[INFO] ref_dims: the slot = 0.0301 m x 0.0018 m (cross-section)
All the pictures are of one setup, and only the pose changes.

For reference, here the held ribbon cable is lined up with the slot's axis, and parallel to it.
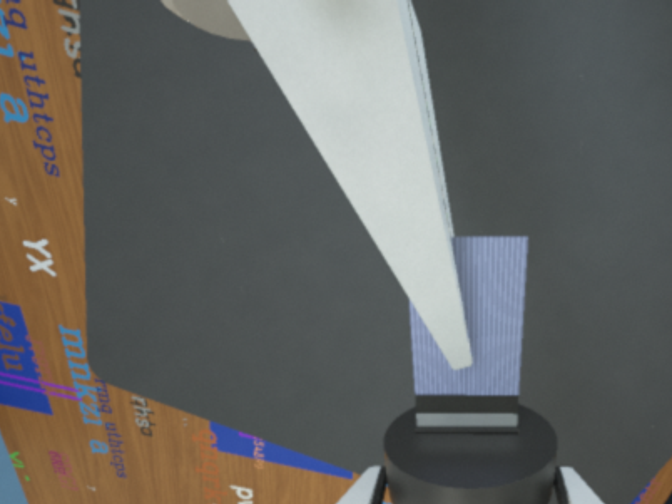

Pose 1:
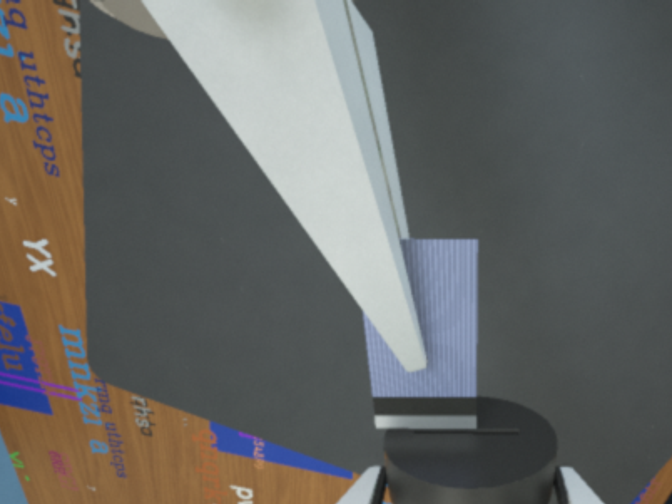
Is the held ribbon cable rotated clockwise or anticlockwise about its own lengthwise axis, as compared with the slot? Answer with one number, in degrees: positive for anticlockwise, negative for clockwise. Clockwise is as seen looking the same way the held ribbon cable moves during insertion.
0

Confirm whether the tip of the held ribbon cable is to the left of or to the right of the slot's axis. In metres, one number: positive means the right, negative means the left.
-0.012

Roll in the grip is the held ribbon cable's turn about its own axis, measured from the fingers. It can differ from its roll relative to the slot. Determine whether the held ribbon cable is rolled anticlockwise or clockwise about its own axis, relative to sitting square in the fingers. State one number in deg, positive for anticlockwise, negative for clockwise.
0

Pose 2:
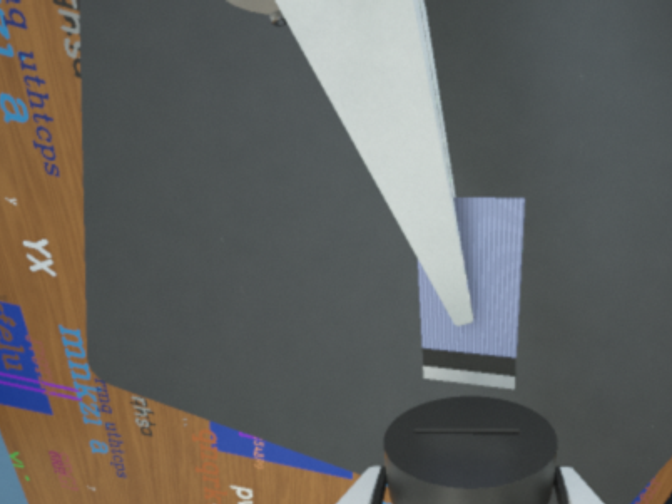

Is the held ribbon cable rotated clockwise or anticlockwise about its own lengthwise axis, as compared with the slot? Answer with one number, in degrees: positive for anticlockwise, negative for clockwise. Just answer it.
-16

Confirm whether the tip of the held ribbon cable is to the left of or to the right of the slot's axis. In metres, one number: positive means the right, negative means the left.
0.000

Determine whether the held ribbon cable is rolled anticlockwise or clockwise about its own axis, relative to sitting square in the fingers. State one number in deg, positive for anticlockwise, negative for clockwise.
-16

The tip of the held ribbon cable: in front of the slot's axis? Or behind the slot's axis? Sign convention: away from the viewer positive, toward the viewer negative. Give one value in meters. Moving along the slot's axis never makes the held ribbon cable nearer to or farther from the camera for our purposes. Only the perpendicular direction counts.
0.012

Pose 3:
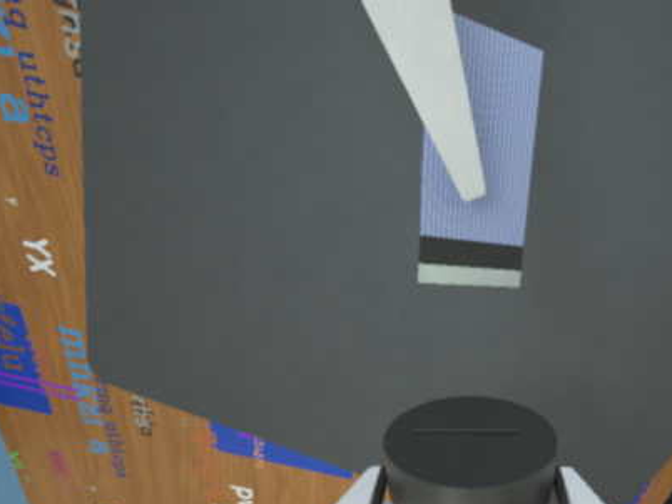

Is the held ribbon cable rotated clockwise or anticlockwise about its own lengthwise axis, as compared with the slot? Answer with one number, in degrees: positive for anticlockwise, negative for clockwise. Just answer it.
32

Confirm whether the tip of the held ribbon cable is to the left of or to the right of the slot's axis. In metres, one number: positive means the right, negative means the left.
0.001

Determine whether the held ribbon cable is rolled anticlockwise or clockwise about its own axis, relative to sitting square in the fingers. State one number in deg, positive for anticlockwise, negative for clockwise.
31

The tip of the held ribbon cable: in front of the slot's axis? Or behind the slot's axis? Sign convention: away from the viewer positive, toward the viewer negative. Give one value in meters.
-0.002

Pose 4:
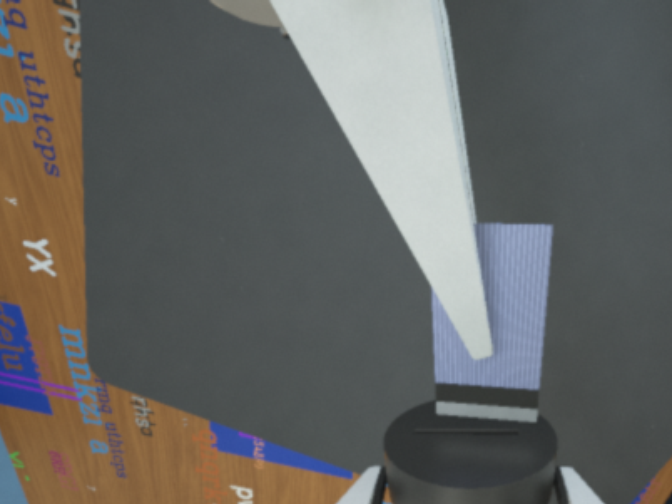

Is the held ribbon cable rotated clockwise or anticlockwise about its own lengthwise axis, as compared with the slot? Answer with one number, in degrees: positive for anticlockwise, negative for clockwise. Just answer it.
-9

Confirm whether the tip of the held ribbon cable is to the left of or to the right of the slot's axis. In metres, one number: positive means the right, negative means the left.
0.005

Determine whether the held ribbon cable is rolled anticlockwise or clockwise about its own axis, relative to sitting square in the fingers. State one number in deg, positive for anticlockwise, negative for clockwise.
-7

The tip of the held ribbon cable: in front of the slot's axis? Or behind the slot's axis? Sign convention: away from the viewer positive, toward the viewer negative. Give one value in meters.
0.000

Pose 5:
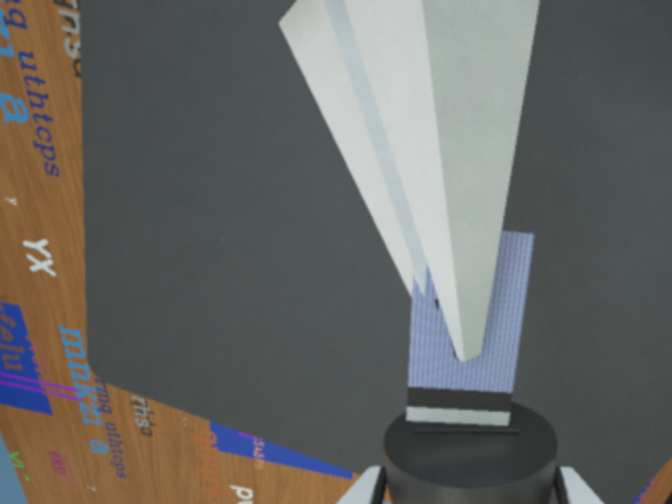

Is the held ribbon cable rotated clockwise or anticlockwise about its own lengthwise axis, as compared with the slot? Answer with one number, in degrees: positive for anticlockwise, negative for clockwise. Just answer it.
5

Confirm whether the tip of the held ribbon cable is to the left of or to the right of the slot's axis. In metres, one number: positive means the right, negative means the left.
-0.003

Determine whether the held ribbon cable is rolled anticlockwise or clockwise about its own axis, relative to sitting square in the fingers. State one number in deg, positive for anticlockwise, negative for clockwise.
-30

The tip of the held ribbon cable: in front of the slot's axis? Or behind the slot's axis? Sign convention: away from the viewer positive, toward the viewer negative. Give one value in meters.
-0.002

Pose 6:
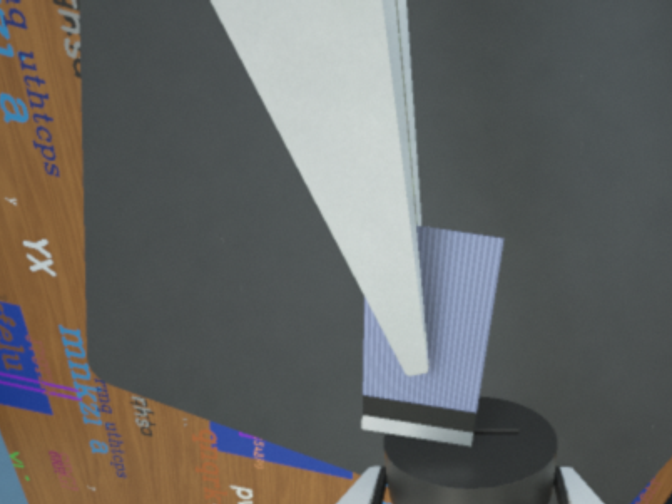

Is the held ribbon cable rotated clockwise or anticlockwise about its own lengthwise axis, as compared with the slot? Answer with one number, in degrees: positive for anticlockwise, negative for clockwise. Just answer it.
-5

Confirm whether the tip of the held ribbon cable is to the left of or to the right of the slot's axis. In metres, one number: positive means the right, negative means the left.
-0.014

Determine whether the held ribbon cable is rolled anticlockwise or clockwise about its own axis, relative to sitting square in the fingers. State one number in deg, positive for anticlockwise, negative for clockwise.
-7

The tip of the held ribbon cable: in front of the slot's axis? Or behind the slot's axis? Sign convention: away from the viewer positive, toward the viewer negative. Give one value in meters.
-0.011

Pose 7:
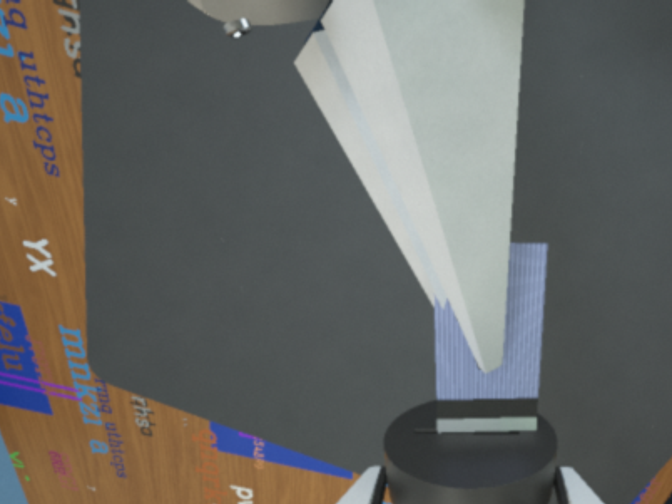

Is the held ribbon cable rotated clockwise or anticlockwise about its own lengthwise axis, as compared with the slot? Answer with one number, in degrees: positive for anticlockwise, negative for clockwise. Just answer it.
4

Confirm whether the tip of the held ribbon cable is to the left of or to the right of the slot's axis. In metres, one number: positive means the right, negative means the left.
0.006

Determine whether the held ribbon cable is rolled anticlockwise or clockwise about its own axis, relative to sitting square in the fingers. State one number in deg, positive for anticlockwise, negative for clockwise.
-23

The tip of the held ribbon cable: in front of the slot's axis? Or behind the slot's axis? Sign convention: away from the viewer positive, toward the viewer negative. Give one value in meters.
0.000
